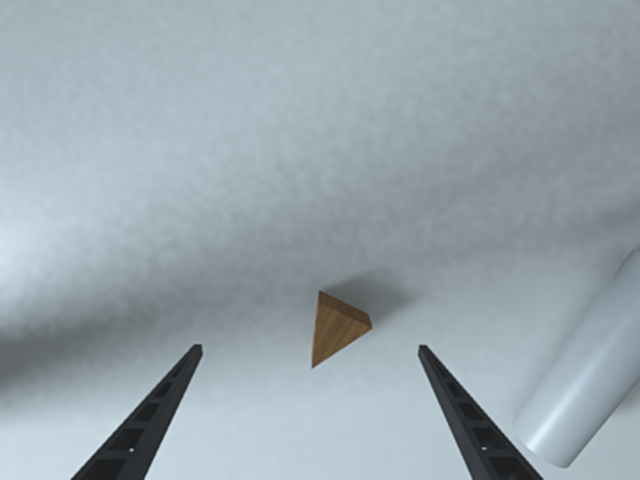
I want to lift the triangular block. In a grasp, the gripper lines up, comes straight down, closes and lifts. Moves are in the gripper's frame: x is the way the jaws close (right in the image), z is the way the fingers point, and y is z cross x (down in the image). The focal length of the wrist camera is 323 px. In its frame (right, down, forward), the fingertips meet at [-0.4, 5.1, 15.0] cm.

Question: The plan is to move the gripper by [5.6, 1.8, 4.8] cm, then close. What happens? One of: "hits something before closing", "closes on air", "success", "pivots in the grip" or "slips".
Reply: hits something before closing

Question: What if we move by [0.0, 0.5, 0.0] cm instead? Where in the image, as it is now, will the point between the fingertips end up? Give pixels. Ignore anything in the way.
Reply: [311, 359]

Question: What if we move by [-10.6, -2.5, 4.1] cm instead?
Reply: [119, 263]
